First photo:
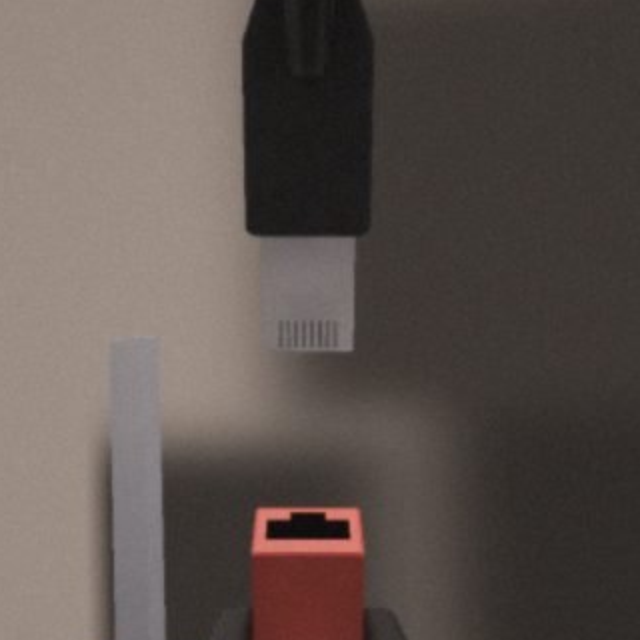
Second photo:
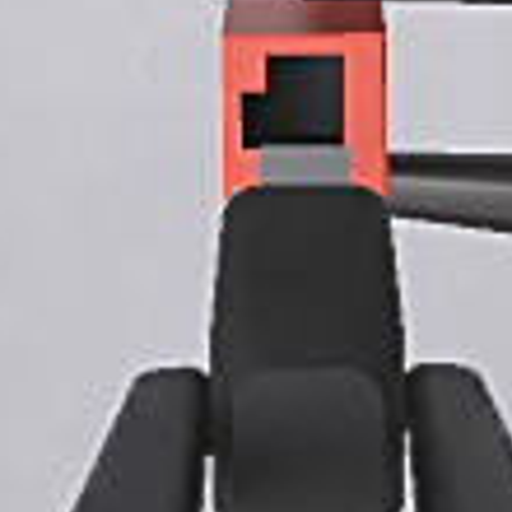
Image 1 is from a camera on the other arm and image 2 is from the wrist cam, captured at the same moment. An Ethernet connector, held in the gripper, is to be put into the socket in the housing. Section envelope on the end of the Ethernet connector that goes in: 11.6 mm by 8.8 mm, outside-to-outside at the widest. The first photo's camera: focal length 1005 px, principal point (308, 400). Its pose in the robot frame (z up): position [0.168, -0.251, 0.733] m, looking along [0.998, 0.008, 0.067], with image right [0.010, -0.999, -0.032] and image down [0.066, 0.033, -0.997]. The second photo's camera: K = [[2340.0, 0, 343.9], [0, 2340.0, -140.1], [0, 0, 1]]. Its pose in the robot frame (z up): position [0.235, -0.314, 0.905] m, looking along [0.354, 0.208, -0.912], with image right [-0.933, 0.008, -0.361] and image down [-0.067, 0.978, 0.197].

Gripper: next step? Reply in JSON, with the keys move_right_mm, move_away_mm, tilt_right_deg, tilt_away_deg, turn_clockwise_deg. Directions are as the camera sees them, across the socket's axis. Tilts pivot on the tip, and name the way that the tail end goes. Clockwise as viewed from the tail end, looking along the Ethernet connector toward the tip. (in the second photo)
{"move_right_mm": 0.0, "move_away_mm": 0.0, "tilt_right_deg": 0, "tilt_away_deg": 0, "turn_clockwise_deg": 0}
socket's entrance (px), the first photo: (307, 529)
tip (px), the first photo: (307, 344)
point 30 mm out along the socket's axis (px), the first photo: (307, 320)
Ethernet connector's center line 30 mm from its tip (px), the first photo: (307, 107)
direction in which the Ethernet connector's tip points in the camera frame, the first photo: [0.00, 0.95, 0.32]
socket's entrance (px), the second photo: (305, 118)
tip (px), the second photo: (306, 218)
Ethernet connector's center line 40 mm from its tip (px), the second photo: (308, 437)
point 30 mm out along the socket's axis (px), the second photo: (306, 232)
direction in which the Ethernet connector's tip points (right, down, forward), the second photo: [-0.02, -0.17, 0.98]
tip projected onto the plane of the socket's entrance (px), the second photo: (305, 118)
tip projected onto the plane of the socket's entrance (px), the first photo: (307, 529)
